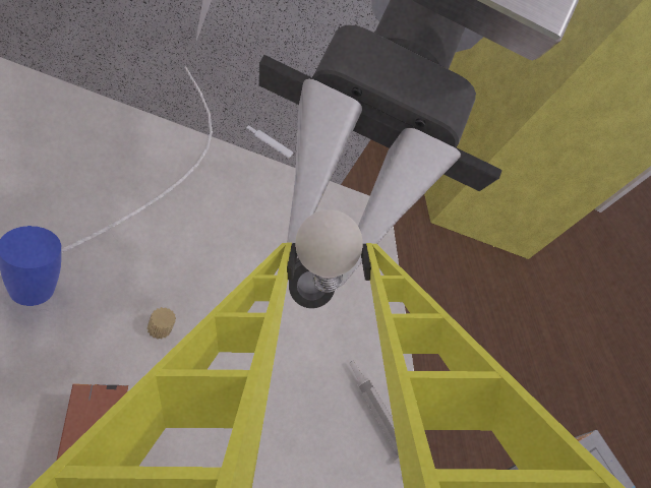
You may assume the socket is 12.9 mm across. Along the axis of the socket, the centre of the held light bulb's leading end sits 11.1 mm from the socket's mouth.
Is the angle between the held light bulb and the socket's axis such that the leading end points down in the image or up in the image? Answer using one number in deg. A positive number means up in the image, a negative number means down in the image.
-40.6
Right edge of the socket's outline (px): (327, 285)
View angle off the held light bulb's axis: 28.9°
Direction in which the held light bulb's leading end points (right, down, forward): [-0.02, 0.55, 0.83]
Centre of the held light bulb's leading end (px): (327, 279)
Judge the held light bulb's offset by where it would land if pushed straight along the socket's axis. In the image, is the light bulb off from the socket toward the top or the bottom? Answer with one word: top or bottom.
top
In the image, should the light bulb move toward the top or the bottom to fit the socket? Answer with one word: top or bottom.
bottom
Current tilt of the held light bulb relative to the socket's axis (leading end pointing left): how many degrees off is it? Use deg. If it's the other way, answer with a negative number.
-1.7
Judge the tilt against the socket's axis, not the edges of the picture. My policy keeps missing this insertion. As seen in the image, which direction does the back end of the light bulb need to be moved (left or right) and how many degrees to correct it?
Right, 1.7 degrees
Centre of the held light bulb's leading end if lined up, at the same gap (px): (313, 291)
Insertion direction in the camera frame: [-0.06, -0.12, 0.99]
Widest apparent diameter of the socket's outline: 30 px
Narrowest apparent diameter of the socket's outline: 29 px
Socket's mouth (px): (312, 285)
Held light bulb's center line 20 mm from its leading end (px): (328, 253)
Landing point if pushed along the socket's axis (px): (325, 274)
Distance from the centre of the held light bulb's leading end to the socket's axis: 7 mm
